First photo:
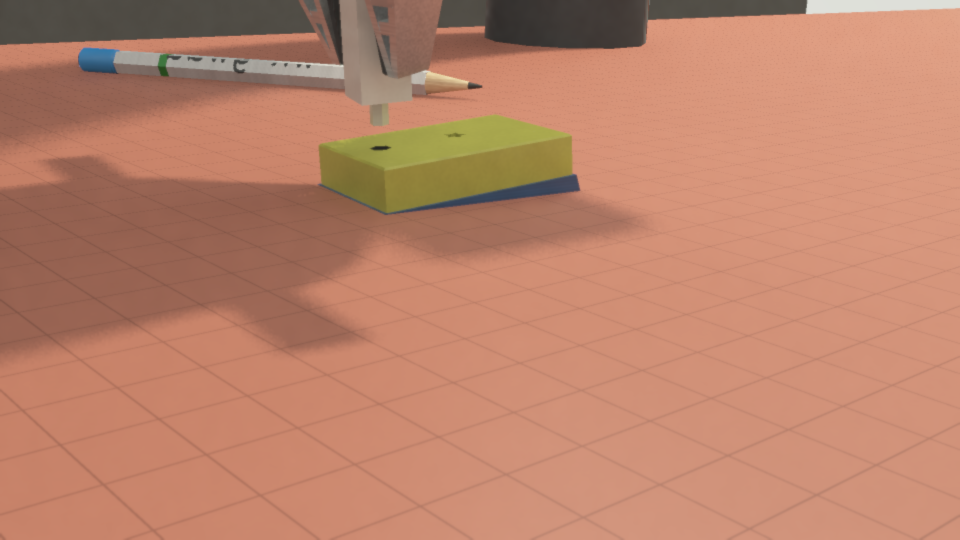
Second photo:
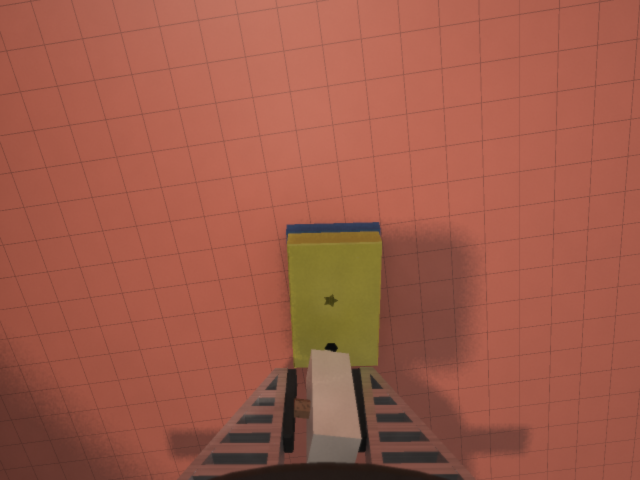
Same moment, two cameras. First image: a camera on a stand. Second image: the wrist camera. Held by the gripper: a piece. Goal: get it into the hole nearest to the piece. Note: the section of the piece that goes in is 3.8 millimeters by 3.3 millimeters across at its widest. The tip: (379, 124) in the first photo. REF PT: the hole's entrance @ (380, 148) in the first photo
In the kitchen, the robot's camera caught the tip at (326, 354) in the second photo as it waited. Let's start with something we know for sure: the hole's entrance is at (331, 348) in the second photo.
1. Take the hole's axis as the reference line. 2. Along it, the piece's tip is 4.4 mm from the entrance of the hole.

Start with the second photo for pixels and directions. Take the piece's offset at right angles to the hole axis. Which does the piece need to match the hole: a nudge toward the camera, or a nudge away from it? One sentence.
It needs a nudge away from the camera.
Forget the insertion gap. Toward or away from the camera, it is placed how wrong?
Too much toward the camera
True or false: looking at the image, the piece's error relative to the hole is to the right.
False
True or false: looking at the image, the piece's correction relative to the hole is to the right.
True
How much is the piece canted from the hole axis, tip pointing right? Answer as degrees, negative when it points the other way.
-1.1
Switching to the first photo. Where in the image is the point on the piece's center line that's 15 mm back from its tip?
(375, 47)
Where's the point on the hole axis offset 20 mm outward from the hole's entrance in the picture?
(374, 45)
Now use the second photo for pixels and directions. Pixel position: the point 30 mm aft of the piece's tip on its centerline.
(332, 431)
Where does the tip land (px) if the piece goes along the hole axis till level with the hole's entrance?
(326, 345)
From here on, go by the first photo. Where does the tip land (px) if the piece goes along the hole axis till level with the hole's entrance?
(381, 145)
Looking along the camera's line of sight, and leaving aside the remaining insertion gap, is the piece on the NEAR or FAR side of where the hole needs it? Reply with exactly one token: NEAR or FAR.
FAR
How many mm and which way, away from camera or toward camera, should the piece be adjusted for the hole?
1.9 mm toward the camera.
